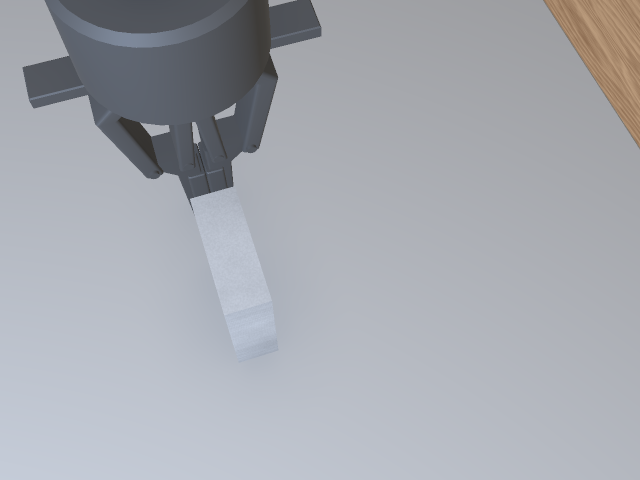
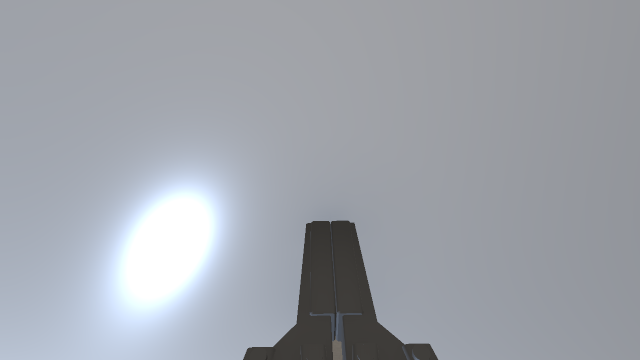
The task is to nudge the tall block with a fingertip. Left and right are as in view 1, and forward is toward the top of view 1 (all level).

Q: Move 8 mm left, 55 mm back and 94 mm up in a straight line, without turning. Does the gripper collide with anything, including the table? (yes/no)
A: yes
